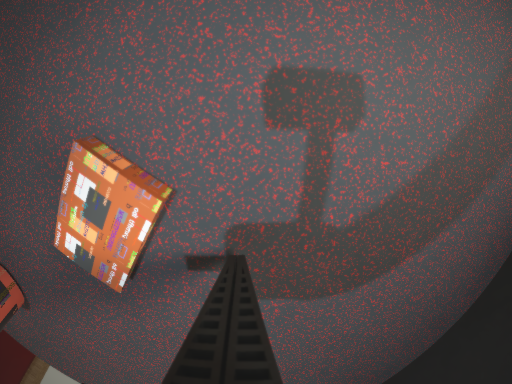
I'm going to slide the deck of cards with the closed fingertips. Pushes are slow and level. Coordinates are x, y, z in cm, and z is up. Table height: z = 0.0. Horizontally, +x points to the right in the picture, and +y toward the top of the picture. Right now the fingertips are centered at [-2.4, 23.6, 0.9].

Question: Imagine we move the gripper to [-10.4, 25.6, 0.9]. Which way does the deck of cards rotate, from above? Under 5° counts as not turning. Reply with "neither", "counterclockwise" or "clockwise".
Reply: neither

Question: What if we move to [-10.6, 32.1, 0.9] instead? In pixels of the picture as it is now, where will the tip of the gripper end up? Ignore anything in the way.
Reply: [96, 128]

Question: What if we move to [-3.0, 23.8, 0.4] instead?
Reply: [228, 251]
